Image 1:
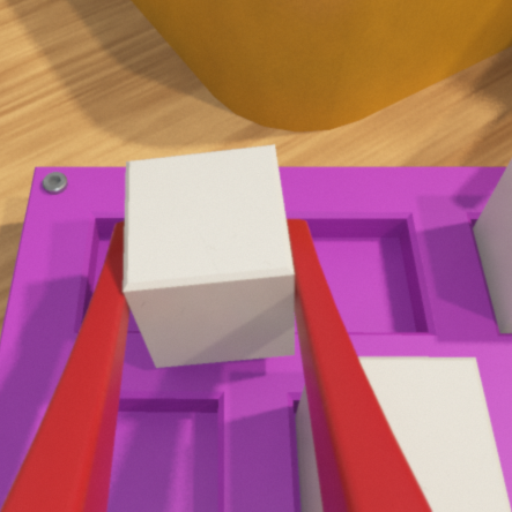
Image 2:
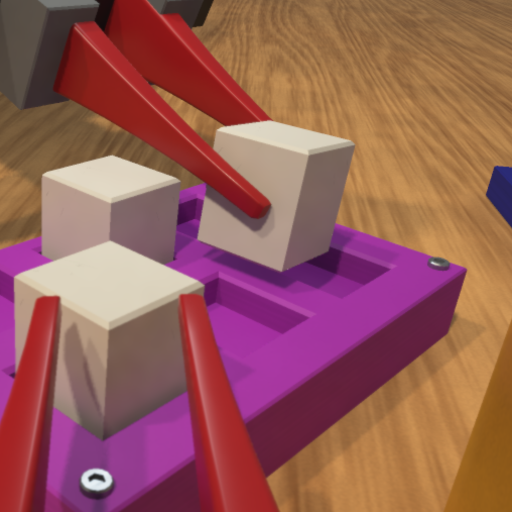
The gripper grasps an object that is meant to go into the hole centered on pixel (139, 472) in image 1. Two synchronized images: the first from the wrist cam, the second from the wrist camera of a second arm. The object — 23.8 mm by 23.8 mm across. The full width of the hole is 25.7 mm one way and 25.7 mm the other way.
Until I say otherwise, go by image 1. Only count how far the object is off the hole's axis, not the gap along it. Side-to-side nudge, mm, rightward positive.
-17.2 mm
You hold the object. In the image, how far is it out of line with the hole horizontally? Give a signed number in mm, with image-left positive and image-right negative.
-17.2 mm
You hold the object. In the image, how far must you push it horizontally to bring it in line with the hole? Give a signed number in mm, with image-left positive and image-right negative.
+17.2 mm
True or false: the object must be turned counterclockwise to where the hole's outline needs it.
False
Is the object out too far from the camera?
Yes
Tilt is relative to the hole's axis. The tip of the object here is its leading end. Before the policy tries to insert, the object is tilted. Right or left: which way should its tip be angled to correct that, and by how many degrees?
Left, 6 degrees
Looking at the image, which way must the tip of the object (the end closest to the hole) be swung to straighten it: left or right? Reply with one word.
left
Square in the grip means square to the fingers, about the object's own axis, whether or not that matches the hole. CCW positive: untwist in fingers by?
-3°
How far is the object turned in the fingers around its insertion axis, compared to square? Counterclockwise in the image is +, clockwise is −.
3°
